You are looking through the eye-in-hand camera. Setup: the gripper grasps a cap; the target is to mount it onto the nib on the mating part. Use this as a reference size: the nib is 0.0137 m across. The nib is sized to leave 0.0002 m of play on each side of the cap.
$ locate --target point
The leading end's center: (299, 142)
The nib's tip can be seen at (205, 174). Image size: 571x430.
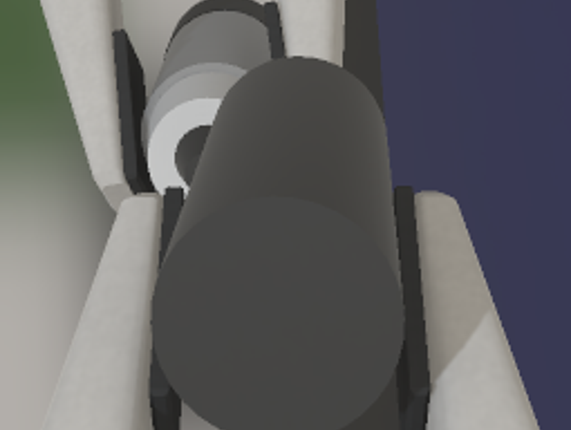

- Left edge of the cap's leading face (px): (212, 133)
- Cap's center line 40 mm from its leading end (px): (277, 315)
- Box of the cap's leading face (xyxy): [212, 55, 386, 227]
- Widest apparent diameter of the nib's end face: 42 px
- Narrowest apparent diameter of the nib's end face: 41 px
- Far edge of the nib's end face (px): (203, 195)
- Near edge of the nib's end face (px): (207, 154)
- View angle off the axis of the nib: 17°
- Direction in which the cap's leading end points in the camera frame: [0.04, -0.07, 1.00]
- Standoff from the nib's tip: 6.3 mm
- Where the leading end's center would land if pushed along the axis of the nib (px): (298, 123)
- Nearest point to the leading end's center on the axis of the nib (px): (201, 195)
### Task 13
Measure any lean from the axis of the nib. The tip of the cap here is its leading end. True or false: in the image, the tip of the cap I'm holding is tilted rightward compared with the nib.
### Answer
True
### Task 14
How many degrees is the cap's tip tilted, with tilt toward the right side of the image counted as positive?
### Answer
2°
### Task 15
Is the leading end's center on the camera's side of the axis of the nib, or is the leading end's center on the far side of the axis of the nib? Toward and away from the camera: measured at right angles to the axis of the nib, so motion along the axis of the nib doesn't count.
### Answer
Camera's side
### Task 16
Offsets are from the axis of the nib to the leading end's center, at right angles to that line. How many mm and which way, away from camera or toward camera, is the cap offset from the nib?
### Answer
5.8 mm toward the camera.
